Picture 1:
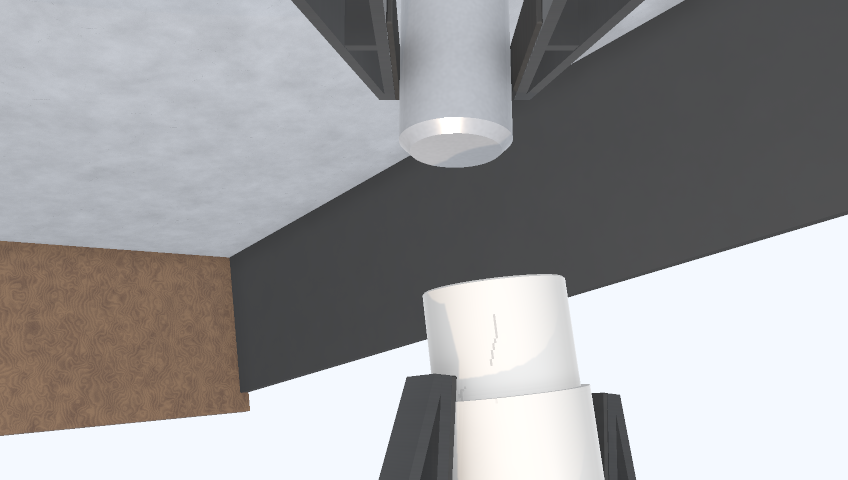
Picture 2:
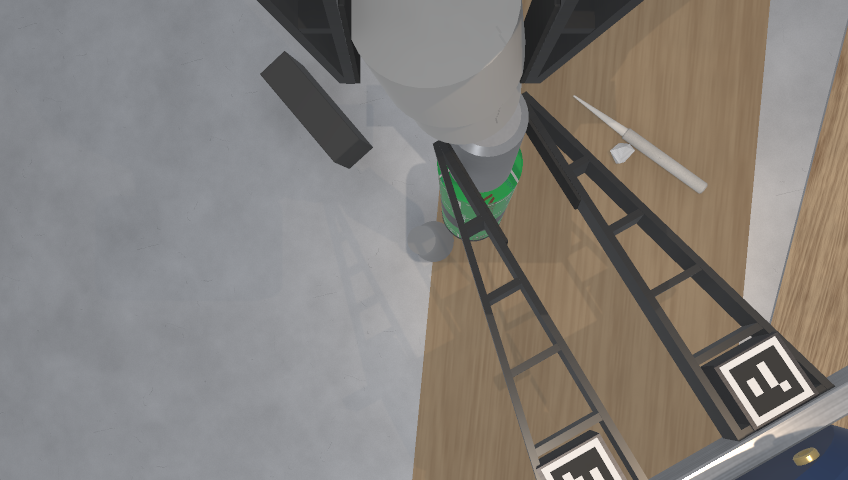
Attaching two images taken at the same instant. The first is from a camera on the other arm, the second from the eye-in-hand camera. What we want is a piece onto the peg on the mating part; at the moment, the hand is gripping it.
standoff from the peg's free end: 24.2 mm
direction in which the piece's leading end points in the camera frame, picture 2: [0.18, 0.12, 0.98]
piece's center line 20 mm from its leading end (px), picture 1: (508, 404)
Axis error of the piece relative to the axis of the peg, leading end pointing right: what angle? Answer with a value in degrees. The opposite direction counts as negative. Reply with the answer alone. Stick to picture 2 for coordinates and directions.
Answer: 8
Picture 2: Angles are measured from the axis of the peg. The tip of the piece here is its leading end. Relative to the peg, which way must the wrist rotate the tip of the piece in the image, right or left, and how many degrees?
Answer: Left, 8 degrees
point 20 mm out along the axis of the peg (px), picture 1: (456, 260)
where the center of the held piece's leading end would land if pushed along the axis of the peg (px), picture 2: (461, 121)
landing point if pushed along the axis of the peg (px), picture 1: (490, 155)
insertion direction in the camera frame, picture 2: [0.04, 0.12, 0.99]
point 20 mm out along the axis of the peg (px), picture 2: (491, 86)
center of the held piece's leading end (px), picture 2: (462, 88)
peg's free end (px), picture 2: (487, 114)
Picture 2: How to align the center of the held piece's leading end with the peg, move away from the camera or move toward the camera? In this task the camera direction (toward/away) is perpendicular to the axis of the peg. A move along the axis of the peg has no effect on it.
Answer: away
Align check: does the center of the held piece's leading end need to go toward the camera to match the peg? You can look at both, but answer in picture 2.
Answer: no
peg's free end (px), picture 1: (455, 151)
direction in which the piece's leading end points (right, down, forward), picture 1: [-0.11, -0.98, 0.18]
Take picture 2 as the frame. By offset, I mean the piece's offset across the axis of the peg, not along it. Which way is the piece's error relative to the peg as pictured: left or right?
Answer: Left
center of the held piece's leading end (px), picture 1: (492, 286)
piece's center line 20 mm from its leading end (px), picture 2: (449, 51)
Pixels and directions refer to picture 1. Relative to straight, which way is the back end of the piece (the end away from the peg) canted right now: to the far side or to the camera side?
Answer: Far side
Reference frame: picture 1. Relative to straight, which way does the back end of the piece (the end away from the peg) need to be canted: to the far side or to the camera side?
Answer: Camera side
